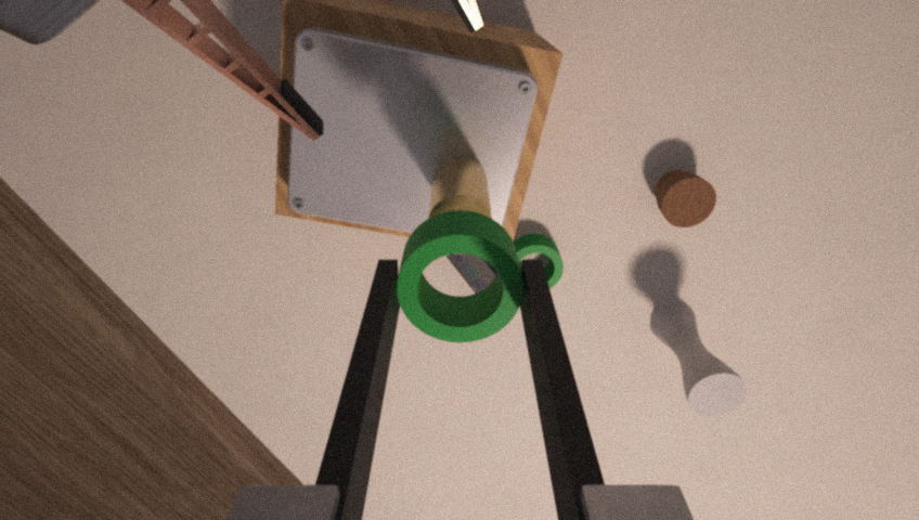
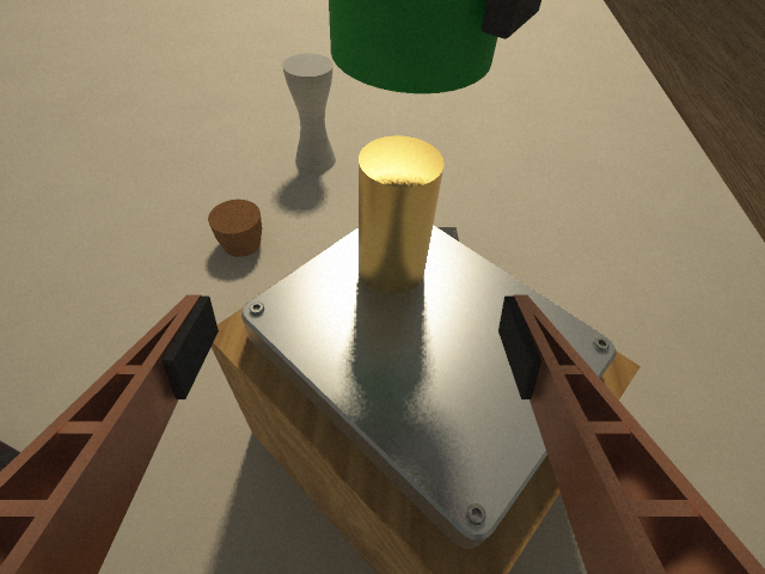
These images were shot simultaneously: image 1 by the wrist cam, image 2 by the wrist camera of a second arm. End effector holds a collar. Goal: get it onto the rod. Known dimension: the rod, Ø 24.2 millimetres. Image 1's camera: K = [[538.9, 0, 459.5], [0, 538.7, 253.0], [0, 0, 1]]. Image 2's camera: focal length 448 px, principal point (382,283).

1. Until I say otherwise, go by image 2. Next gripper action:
It's lined up and straight, so slide it straight on.
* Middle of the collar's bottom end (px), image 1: (460,262)
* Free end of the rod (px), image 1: (460,225)
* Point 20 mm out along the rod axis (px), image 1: (460,250)
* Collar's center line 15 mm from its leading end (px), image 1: (460,287)
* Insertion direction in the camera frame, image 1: [0.00, -0.46, 0.89]
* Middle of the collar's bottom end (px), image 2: (411,54)
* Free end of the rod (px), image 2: (401,159)
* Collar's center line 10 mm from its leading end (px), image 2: (415,6)
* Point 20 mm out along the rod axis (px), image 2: (407,91)
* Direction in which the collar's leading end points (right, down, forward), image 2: [-0.05, 0.63, 0.77]
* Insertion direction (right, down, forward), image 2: [-0.05, 0.63, 0.77]
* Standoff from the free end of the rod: 29.0 mm
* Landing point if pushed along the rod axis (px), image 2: (401,159)
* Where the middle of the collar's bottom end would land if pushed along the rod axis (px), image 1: (459,225)
